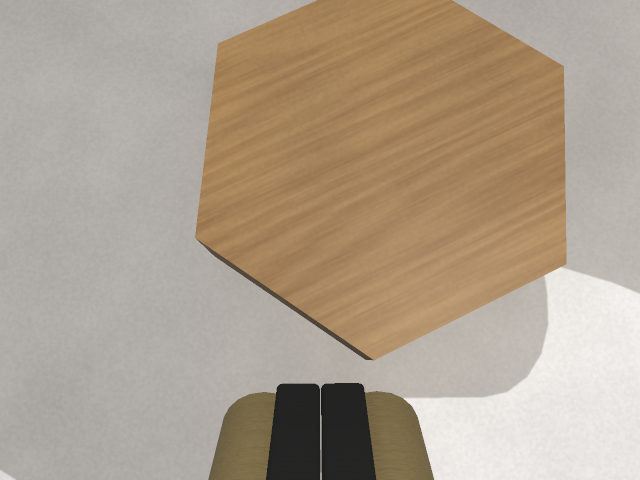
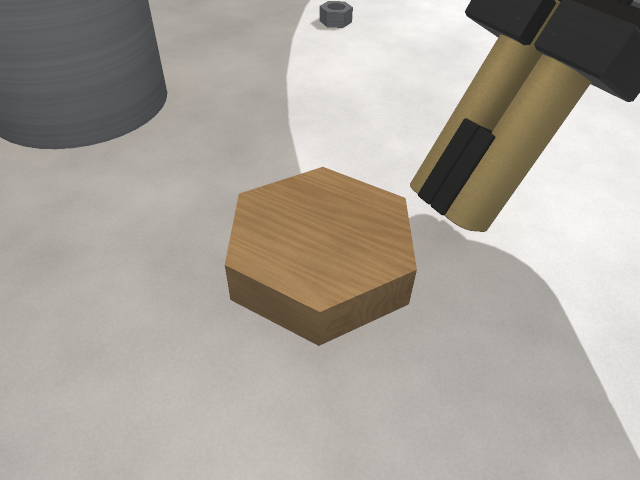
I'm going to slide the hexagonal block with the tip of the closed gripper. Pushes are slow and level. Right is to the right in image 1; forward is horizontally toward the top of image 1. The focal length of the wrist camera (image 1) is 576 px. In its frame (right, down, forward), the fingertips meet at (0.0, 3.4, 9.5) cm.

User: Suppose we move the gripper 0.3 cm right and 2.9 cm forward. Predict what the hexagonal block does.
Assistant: It slides along with almost no turn.
